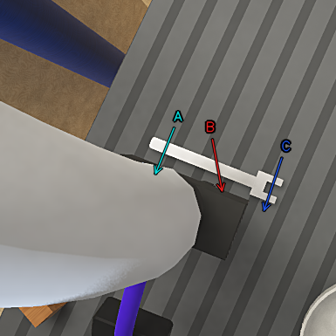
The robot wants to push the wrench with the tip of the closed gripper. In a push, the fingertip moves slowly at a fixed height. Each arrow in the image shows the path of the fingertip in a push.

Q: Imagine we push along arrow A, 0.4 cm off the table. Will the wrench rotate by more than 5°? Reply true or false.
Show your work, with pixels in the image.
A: The push goes from (174, 127) to (155, 173).
In the image, it goes mostly down.
The center of mass is at (221, 169).
The push's line passes left of the center of mass.
Pushing down, left of the center of mass, turns it counterclockwise.
Answer: true
